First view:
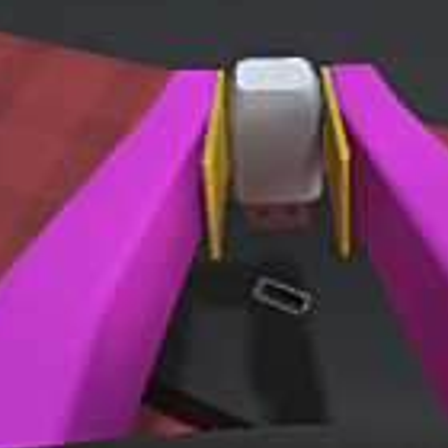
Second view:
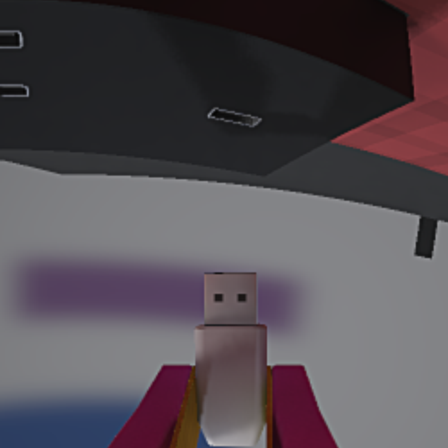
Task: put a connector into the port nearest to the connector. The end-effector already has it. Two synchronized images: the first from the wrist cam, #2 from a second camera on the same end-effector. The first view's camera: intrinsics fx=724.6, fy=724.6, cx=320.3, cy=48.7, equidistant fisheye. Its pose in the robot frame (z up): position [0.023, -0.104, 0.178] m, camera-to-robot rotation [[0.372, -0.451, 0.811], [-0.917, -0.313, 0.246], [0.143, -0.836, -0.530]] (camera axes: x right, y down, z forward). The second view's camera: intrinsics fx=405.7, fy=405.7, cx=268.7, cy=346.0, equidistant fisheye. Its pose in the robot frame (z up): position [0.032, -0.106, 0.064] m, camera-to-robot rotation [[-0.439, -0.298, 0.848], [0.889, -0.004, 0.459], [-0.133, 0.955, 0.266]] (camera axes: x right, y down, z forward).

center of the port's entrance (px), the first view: [282, 296]
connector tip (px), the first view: [278, 219]
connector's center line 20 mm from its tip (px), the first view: [275, 155]
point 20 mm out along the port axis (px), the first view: [284, 256]
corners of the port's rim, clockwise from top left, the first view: [263, 279], [308, 298], [300, 313], [255, 294]
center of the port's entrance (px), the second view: [234, 117]
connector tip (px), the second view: [231, 273]
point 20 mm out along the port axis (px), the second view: [229, 189]
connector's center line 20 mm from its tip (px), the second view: [231, 359]
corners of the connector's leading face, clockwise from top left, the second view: [203, 272], [256, 272], [257, 273], [206, 274]
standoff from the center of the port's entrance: 41 mm
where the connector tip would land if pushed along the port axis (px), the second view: [241, 110]
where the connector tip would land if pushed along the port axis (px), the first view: [274, 310]
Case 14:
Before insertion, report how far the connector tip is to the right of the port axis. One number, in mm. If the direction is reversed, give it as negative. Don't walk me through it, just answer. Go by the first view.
-2
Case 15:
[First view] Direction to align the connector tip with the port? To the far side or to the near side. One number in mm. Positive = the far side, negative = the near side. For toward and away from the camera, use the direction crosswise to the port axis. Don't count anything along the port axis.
4
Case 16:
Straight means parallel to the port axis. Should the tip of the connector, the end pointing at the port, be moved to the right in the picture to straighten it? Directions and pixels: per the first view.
No
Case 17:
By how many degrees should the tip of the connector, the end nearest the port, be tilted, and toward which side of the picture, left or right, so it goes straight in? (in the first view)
3° to the left
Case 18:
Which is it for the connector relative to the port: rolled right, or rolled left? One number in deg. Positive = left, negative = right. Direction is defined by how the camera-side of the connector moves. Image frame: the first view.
-27
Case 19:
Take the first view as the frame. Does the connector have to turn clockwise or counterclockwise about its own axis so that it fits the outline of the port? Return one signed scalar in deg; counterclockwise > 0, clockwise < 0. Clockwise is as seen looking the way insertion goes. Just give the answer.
-27
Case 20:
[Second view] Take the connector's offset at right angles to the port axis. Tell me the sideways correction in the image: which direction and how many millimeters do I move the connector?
Left, 1 mm
